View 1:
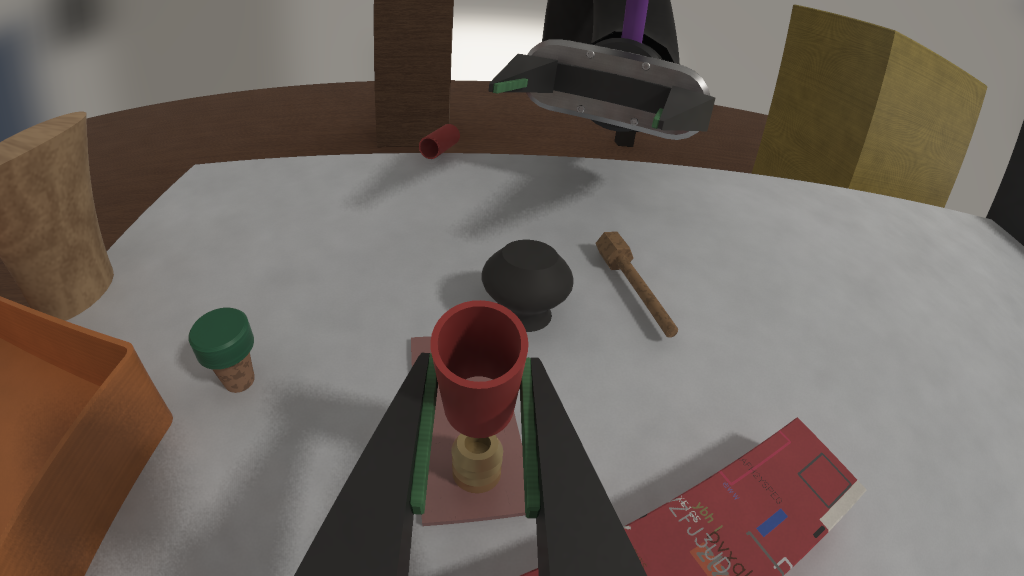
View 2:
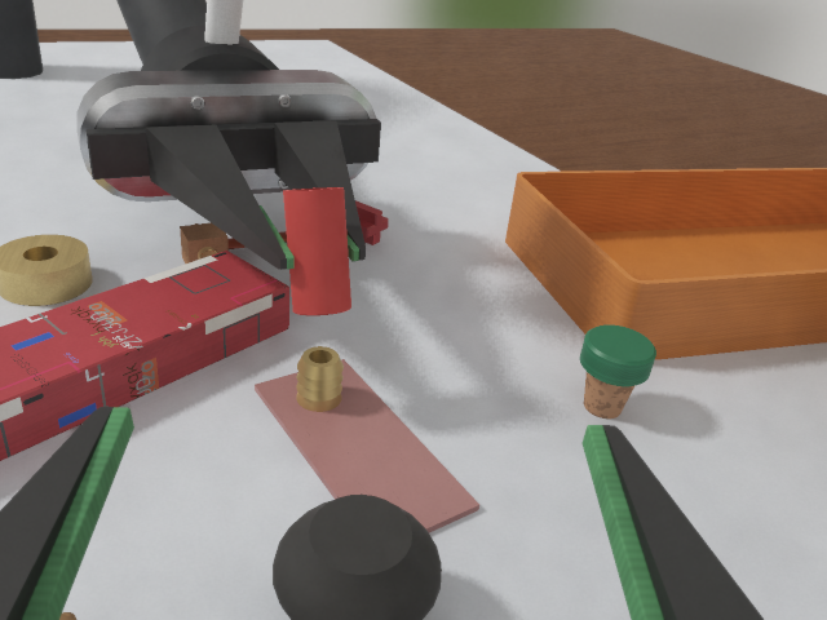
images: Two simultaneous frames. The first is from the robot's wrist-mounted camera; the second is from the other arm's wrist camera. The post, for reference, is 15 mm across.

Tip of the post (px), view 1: (477, 442)
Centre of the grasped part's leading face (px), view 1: (479, 404)
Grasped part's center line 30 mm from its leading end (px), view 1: (479, 357)
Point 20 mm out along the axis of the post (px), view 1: (479, 398)
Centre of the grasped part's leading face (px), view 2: (322, 309)
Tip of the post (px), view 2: (320, 356)
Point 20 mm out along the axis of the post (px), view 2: (322, 303)
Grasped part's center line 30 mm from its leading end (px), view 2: (315, 211)
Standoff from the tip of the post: 17.6 mm
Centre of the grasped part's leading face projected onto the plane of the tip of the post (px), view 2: (320, 356)
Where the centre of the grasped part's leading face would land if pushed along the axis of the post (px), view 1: (477, 443)
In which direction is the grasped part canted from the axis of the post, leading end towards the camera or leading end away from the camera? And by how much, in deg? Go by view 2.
Towards, 20°
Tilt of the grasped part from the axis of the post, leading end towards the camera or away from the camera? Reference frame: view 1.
Away
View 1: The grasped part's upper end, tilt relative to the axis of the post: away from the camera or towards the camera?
Towards
